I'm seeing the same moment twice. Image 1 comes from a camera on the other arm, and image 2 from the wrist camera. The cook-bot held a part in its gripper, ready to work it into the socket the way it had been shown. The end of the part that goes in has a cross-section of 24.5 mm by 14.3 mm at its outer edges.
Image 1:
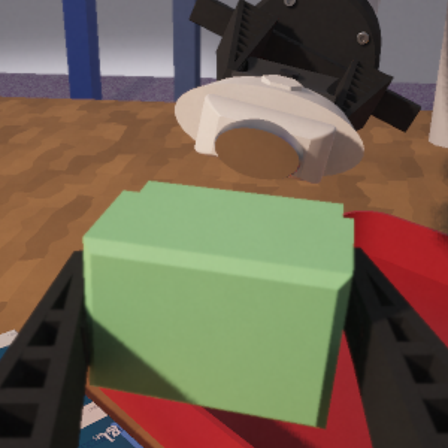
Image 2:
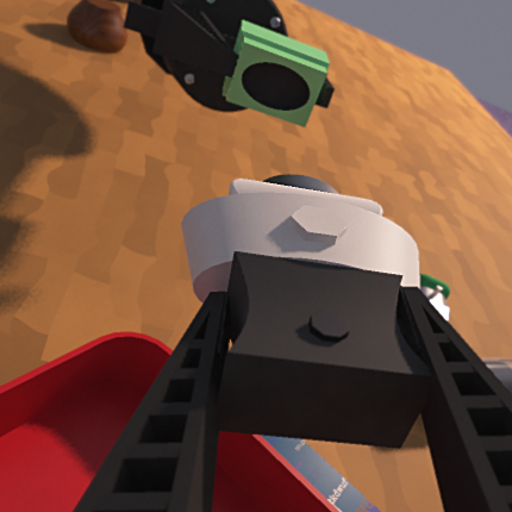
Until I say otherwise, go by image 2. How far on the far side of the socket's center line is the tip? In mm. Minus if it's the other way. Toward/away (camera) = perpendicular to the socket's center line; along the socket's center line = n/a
8.2

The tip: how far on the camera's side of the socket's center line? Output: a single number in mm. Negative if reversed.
-8.2

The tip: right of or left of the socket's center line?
right

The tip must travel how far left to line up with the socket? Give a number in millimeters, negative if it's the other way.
2.9

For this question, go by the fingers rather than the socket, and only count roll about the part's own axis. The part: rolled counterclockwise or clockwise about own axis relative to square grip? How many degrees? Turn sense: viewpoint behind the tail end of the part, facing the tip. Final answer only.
clockwise, 13 deg

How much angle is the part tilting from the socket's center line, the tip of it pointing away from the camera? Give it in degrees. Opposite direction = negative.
0

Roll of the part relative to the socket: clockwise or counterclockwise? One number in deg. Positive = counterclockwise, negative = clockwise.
9
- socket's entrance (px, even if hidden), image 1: (238, 251)
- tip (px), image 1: (256, 154)
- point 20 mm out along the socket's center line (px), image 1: (255, 207)
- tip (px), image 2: (297, 197)
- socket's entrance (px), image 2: (276, 87)
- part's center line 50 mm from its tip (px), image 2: (311, 320)
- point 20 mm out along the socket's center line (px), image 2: (277, 105)
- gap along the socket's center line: 69.9 mm
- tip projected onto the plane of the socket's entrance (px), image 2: (286, 107)
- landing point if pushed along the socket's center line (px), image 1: (201, 277)
